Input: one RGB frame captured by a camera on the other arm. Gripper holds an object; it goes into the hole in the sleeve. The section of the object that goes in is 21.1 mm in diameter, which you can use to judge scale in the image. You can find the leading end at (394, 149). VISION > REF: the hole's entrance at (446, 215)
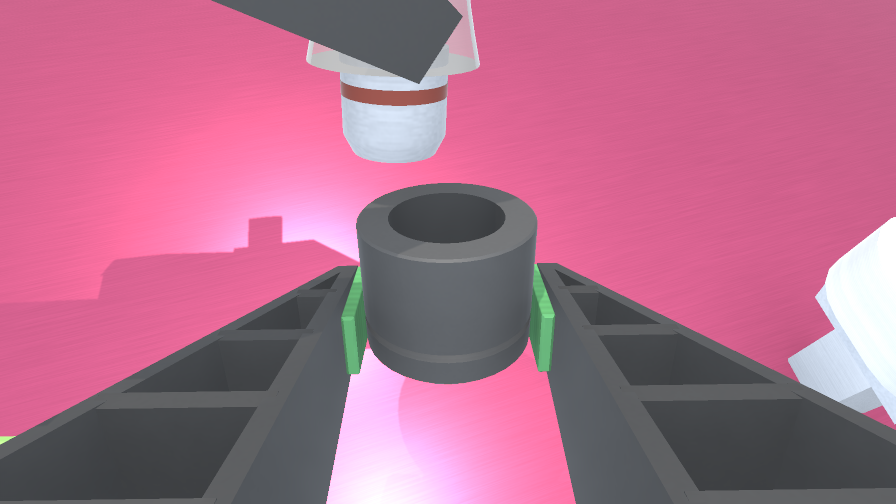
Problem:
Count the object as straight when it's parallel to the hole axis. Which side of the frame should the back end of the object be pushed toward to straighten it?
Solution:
Left
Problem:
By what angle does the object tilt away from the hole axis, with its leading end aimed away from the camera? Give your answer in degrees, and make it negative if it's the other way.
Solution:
-1
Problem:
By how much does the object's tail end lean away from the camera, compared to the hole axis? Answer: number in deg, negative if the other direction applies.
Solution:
1
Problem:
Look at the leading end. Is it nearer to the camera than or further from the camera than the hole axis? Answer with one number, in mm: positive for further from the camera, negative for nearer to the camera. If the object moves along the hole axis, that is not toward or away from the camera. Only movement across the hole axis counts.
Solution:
21
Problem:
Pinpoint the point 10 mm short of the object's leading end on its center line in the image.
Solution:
(394, 101)
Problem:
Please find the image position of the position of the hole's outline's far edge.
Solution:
(443, 193)
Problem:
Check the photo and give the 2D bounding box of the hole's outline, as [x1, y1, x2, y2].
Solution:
[388, 193, 505, 243]
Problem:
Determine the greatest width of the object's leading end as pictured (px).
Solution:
82 px
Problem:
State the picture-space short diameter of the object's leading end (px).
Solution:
26 px
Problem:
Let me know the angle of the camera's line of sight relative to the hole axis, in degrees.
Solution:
65°
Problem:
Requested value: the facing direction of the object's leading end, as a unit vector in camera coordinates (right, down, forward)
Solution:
[-0.04, 0.88, 0.47]
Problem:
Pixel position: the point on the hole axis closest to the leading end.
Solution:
(446, 186)
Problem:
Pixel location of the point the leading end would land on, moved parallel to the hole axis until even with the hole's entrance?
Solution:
(396, 175)
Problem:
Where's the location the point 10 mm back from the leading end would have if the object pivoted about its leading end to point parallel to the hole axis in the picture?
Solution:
(391, 101)
